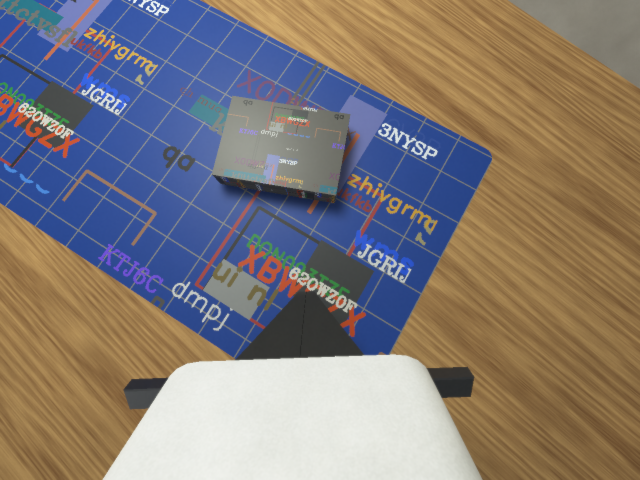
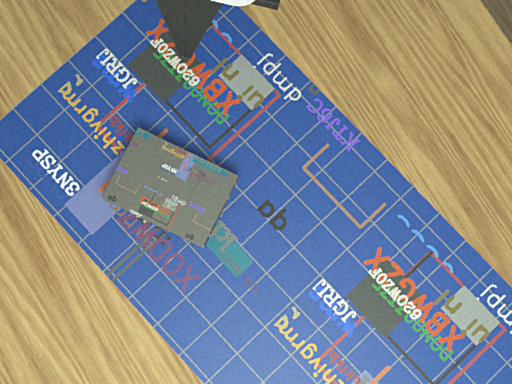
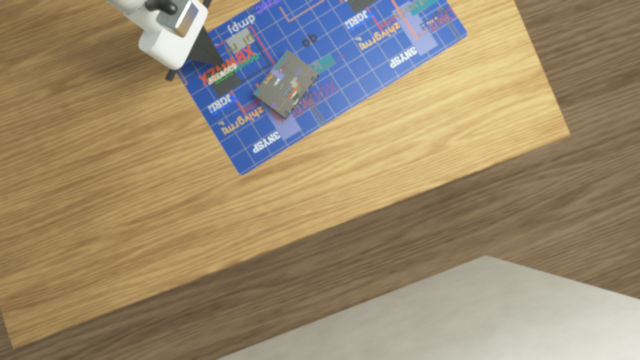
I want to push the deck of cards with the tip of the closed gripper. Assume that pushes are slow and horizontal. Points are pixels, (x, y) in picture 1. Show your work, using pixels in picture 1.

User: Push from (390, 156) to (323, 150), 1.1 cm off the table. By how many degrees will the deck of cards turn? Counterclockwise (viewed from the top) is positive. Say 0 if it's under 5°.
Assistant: Center of mass: (284, 149)
Looking along the push, its line passes 0.1 cm right of the center of mass.
That leaves almost no lever to turn it.
Answer: 0
